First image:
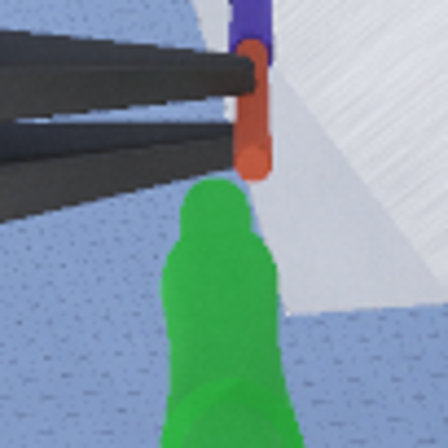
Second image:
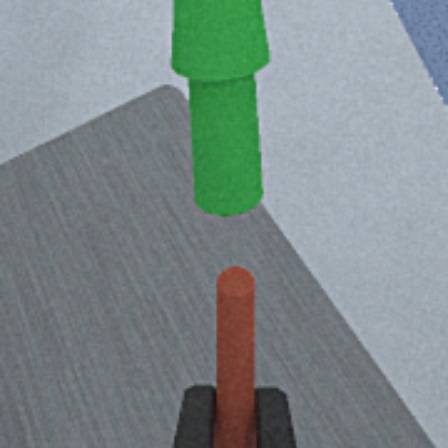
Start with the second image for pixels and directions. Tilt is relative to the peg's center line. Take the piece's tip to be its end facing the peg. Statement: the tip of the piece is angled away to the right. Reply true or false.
true
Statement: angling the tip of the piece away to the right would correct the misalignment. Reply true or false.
false
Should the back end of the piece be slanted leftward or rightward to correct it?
It should be slanted rightward.
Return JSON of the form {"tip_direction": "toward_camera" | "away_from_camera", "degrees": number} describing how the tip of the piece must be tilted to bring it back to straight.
{"tip_direction": "away_from_camera", "degrees": 3.8}
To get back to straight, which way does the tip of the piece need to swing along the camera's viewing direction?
Away from the camera
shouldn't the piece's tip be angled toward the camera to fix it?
no
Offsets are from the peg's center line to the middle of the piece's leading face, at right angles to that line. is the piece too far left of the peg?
yes
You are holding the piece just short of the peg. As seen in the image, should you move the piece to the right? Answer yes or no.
Yes
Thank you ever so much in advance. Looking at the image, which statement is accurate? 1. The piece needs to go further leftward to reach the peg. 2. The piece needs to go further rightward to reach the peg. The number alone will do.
2
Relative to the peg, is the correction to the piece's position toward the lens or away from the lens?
Away from the lens
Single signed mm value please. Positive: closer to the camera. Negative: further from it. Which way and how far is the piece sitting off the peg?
6
